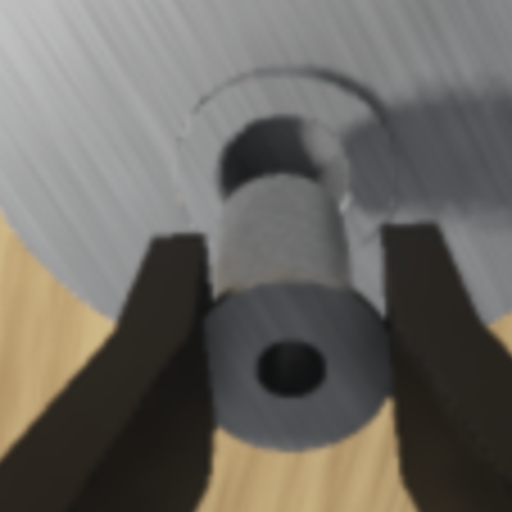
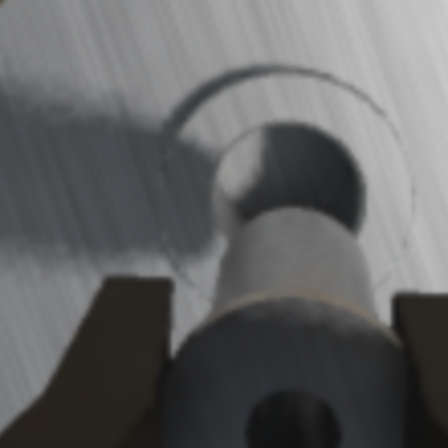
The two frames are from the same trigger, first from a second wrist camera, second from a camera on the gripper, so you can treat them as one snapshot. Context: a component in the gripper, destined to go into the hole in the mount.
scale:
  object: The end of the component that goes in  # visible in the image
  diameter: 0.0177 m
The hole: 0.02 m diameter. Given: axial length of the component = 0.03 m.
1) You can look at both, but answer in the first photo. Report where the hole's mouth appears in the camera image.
[285, 177]
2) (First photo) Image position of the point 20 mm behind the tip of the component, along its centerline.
[287, 316]
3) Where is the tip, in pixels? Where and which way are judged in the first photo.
[281, 231]
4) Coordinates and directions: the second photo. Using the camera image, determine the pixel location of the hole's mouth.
[286, 200]
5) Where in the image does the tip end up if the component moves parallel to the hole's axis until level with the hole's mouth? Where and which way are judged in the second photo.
[287, 219]
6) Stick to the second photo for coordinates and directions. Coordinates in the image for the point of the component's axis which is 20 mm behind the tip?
[293, 374]
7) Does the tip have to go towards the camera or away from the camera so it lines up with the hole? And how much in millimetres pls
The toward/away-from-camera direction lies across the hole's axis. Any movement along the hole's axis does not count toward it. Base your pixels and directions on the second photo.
3 mm towards
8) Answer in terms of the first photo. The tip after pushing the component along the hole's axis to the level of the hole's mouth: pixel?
[282, 162]
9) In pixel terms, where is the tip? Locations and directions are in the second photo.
[294, 284]
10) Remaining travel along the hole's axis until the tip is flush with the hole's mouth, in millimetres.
20 mm
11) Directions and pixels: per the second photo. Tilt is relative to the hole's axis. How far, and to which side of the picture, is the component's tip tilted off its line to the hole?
2.8° to the right
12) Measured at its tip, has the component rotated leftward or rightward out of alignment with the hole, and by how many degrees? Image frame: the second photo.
Rightward, 2.8°
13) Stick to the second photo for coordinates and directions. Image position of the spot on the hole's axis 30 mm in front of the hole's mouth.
[297, 299]
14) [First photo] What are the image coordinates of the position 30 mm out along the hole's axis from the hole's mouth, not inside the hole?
[283, 287]
